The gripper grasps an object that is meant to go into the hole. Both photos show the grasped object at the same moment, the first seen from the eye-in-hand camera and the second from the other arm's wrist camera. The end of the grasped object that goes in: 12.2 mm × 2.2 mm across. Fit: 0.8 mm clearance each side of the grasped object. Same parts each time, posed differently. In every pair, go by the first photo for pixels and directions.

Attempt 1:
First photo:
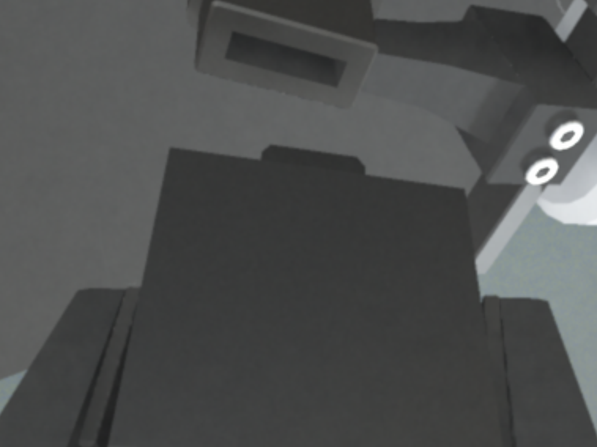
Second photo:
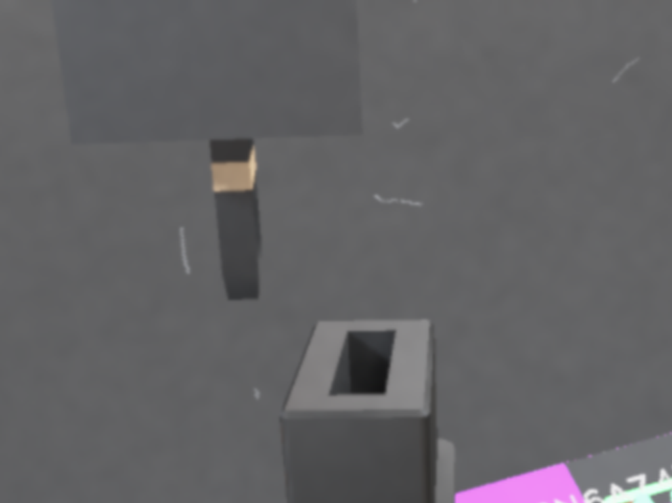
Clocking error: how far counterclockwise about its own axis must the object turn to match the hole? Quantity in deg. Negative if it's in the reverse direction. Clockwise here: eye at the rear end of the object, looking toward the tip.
-9
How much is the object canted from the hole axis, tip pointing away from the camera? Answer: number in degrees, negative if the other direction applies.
1
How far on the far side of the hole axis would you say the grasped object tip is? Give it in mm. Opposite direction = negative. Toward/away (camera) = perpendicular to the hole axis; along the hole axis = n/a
8.5
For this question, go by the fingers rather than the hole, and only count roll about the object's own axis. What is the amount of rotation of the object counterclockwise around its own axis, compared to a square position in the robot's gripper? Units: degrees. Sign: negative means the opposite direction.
-12

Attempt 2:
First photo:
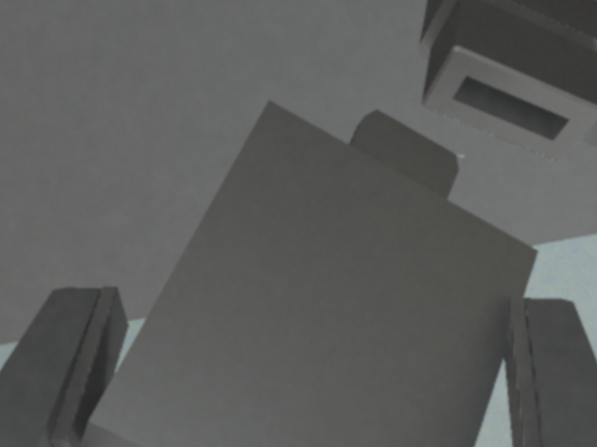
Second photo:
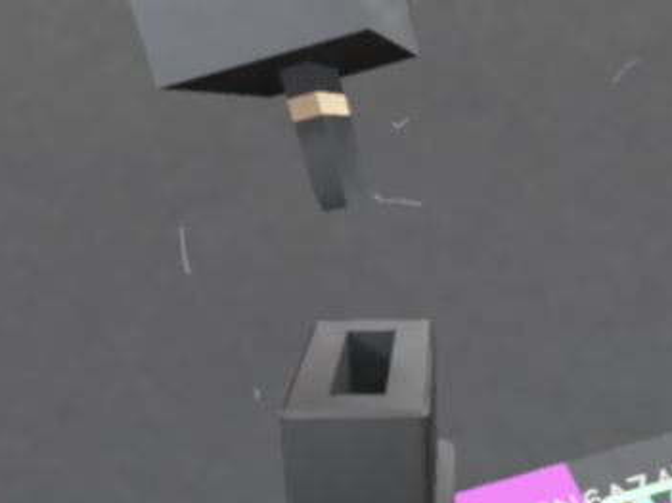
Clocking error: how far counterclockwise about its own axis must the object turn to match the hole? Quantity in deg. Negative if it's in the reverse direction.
3
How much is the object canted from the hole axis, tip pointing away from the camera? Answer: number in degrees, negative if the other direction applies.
-10
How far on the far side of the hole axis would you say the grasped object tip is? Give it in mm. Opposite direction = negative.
-2.2
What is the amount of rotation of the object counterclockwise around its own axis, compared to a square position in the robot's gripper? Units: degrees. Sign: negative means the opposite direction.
-23

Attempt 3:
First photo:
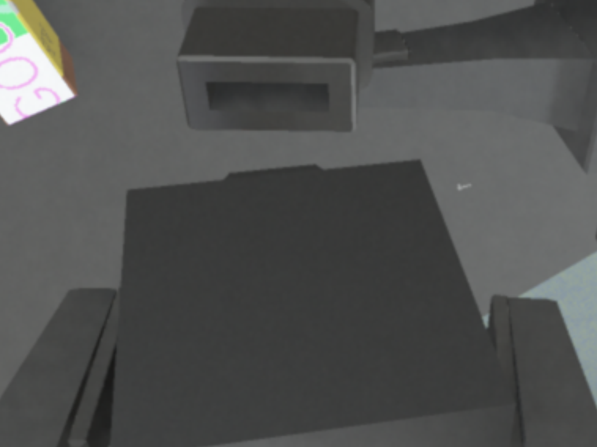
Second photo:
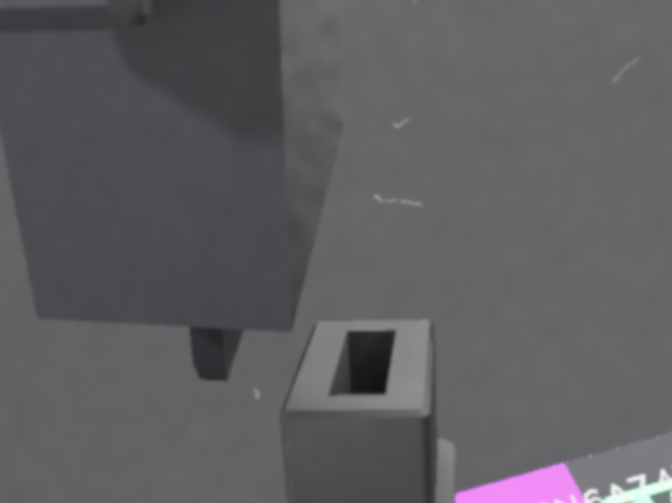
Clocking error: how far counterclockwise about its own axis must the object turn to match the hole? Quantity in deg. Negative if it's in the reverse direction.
0
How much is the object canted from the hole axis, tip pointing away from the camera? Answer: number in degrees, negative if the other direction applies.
7
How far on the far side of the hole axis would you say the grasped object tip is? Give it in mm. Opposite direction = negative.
9.8
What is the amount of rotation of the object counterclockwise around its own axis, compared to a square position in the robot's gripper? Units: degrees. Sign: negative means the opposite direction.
0

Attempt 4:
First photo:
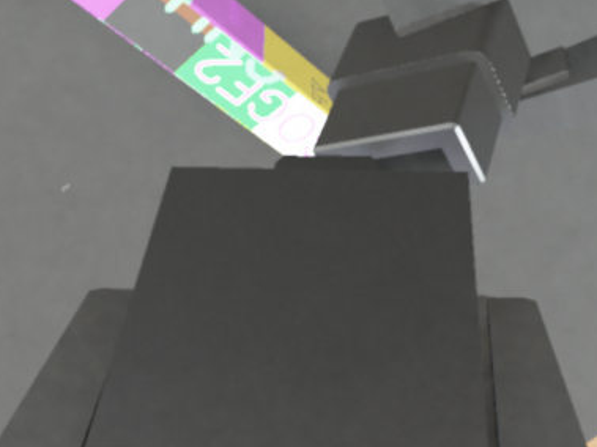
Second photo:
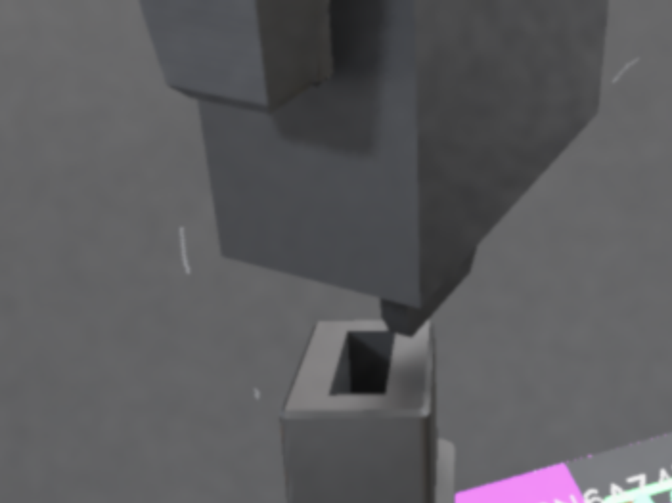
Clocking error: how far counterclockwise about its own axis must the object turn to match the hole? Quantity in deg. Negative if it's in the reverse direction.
25
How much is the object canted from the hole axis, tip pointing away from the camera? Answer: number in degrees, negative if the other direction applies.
11
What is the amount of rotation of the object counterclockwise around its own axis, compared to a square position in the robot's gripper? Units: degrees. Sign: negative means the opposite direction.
0

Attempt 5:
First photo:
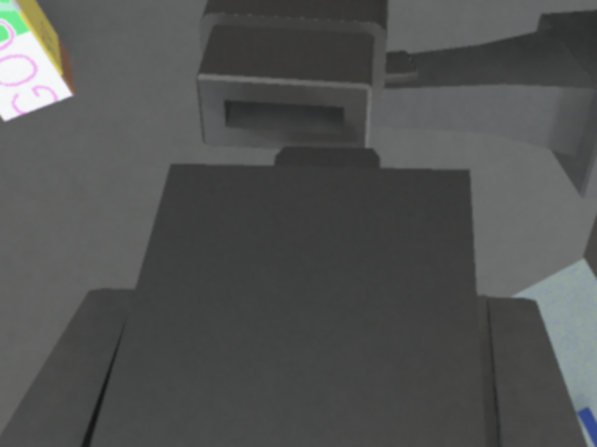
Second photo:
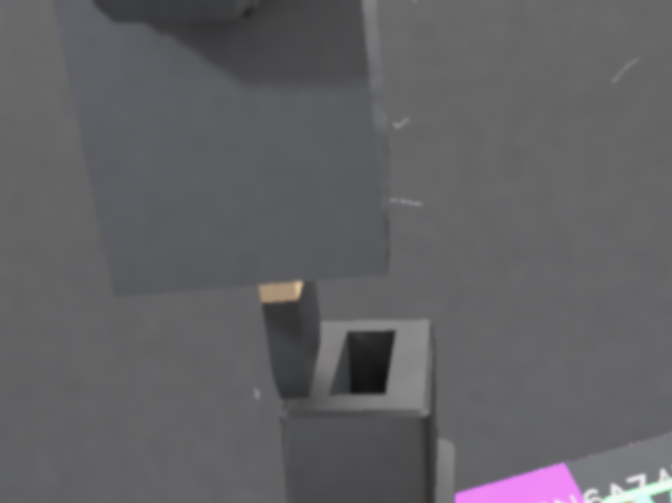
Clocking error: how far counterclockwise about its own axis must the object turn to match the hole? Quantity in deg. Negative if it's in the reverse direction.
-3
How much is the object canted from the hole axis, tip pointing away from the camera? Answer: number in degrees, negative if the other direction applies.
-3
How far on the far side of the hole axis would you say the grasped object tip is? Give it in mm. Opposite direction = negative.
3.2
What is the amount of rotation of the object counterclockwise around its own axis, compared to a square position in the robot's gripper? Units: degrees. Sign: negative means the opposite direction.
0

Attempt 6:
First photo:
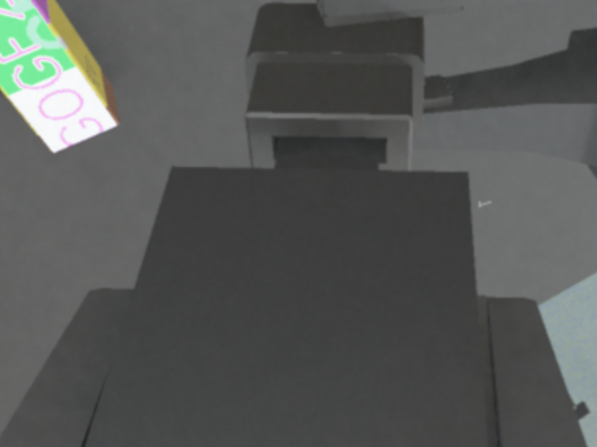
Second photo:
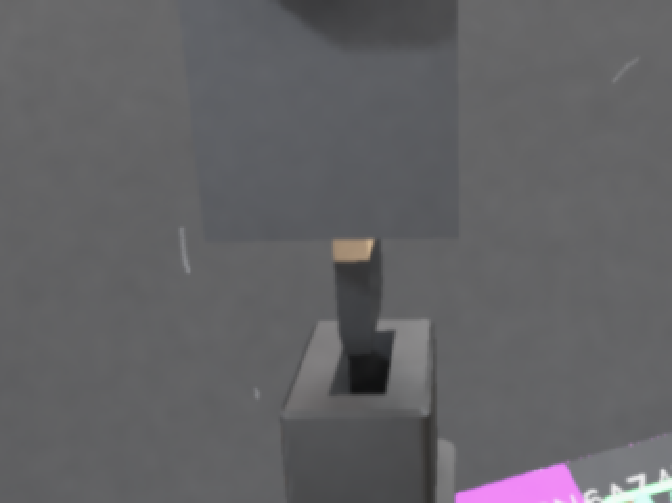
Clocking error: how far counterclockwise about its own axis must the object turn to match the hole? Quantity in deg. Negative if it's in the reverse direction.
0
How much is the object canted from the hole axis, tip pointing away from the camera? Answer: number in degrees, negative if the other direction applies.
0
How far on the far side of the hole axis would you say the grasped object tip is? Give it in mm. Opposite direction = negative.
0.0
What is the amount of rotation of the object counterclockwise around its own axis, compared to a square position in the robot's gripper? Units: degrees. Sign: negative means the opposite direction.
0
